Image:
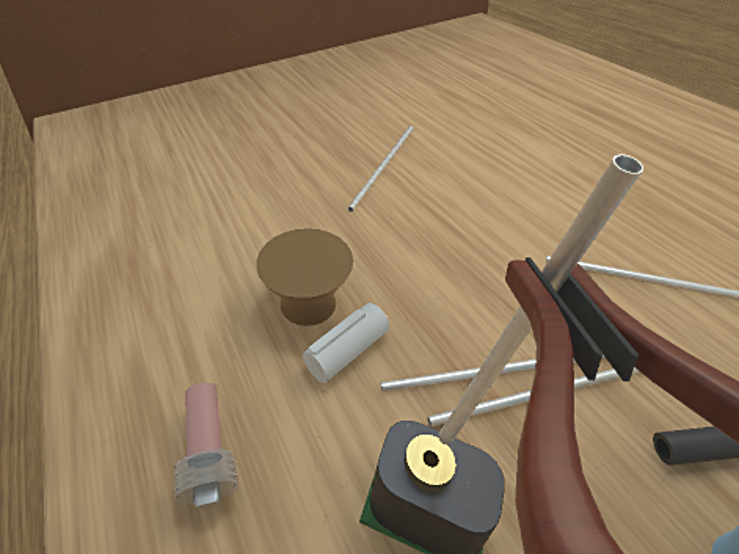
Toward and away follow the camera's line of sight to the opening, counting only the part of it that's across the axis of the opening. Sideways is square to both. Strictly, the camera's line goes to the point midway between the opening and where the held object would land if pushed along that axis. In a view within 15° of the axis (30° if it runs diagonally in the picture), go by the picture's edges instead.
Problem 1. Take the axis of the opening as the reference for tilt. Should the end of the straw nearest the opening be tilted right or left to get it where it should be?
right
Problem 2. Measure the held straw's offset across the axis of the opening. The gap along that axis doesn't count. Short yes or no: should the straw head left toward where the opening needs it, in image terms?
Yes
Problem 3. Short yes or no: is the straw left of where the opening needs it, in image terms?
No
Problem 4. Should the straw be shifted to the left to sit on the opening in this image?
Yes
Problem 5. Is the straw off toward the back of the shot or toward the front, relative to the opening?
Toward the front
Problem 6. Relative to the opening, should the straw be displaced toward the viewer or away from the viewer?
Away from the viewer
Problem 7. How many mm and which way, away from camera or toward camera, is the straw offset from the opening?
3.7 mm toward the camera.
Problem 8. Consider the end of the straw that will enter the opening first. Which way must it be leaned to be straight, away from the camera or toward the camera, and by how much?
Toward the camera, 5°
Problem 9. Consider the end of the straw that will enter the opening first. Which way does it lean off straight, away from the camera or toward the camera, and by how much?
Away from the camera, 5°
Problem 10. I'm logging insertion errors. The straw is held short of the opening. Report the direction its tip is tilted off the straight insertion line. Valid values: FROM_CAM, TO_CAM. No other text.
FROM_CAM
